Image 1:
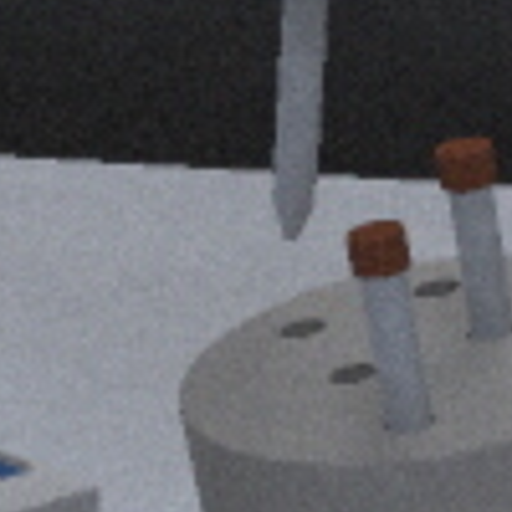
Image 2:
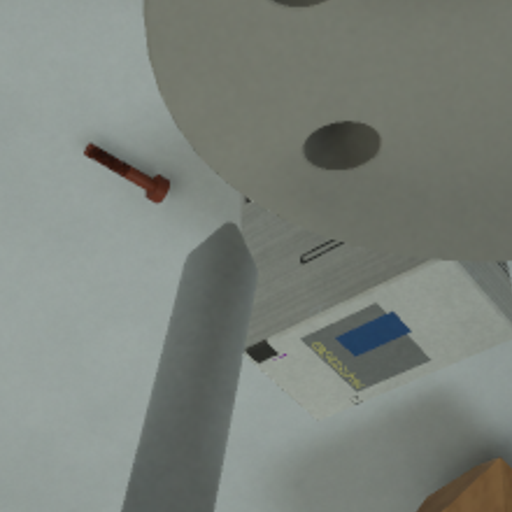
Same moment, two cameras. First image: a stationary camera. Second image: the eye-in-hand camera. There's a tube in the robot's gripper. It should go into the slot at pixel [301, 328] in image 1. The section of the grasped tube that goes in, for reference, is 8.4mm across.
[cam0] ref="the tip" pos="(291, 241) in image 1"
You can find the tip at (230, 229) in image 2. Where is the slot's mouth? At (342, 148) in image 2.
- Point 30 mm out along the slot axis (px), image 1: (273, 183)
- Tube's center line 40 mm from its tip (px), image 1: (303, 35)
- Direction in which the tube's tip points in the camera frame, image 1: [-0.06, 0.96, 0.25]
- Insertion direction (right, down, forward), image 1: [0.18, 0.88, 0.44]
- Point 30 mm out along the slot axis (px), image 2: (363, 362)
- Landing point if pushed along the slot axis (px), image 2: (226, 142)
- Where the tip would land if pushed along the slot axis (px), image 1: (302, 301)
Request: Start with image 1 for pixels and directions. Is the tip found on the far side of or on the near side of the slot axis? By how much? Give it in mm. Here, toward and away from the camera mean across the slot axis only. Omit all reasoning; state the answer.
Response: Far side, 14 mm
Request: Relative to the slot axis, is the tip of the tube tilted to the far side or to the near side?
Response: Near side
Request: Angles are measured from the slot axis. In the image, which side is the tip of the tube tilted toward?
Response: Left
